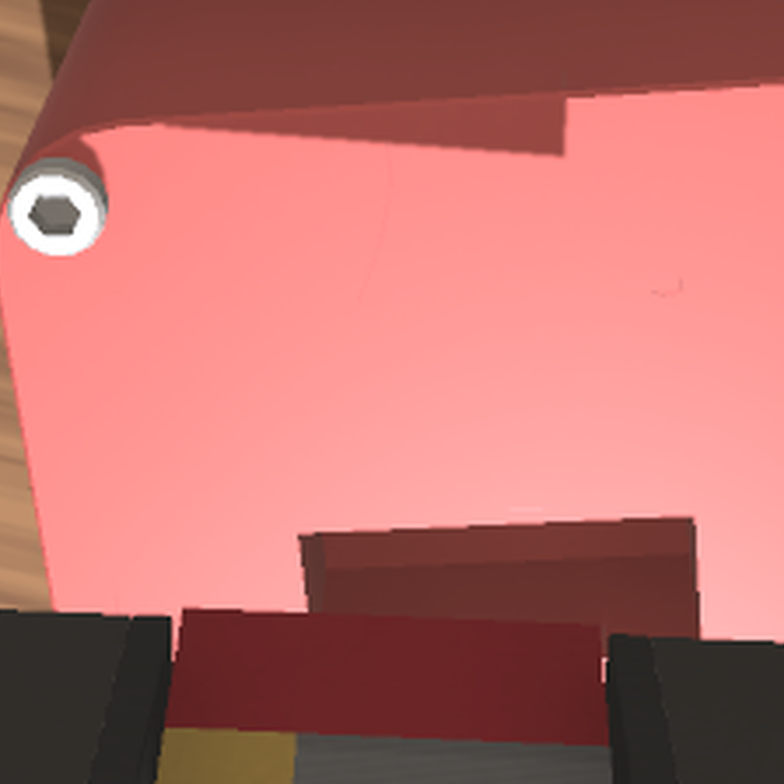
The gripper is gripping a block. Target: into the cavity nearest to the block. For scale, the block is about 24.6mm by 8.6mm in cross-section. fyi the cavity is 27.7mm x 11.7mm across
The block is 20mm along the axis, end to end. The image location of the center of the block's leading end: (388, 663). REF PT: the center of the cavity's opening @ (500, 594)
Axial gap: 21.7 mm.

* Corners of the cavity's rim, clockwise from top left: (297, 533), (695, 515), (702, 654), (314, 669)
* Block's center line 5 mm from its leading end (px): (386, 727)
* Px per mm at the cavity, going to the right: 14.2
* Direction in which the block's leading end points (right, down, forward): [0.04, -0.46, 0.89]
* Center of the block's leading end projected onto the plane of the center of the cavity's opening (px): (403, 456)
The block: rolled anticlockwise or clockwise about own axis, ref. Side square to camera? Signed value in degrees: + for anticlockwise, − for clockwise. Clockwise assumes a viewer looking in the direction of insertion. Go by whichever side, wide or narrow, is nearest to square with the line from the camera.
0
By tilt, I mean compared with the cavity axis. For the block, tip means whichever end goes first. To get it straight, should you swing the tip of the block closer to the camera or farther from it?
farther
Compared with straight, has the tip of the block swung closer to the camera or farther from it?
closer
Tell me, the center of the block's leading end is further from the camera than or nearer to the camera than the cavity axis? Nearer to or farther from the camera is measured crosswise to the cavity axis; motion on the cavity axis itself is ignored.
Nearer
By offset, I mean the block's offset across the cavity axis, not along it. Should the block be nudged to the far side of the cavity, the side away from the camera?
Yes
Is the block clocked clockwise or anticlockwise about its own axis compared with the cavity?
Clockwise
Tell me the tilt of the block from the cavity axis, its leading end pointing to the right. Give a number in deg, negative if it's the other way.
-1
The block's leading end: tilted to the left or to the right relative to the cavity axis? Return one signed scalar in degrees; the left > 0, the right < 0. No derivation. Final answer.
1
